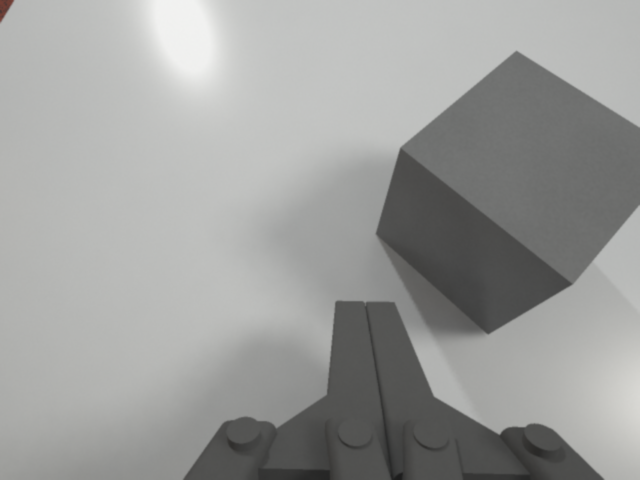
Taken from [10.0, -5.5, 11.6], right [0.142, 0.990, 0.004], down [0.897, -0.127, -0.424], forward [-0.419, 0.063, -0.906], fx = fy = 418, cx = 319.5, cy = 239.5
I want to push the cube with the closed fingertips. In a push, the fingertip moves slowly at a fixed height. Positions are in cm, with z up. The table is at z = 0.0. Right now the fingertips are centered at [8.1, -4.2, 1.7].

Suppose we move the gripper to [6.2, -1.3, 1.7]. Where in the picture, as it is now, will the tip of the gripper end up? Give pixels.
[458, 248]

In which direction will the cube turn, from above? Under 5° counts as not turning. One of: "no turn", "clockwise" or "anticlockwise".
no turn

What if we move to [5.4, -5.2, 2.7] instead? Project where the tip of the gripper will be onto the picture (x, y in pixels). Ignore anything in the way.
[304, 223]

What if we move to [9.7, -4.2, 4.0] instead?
[392, 403]

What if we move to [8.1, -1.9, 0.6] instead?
[444, 336]

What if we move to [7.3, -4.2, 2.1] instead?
[357, 301]
